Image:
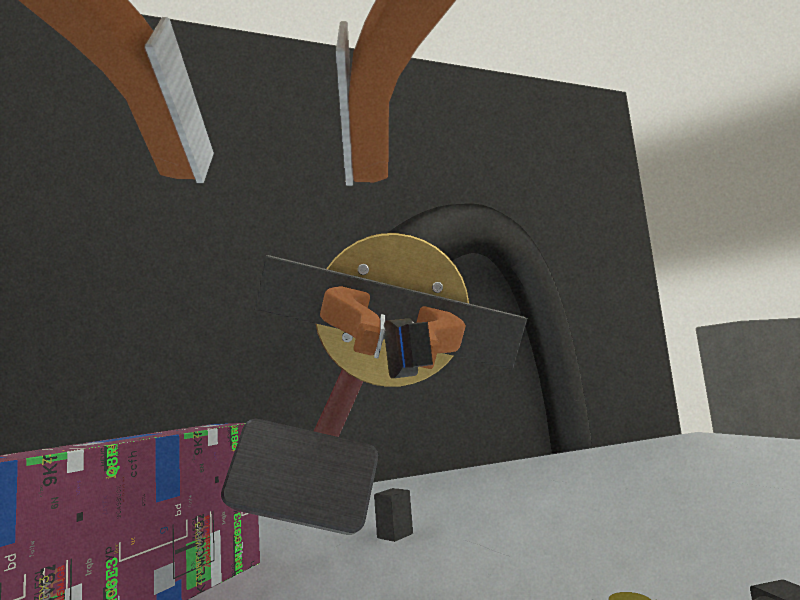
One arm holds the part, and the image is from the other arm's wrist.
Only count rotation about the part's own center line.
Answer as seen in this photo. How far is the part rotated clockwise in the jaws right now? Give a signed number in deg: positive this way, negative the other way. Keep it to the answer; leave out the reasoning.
-20

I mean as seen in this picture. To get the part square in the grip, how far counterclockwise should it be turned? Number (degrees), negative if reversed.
-20

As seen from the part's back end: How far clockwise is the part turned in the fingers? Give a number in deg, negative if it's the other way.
20

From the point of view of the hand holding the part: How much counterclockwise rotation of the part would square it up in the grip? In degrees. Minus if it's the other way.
20

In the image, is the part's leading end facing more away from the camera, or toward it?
toward
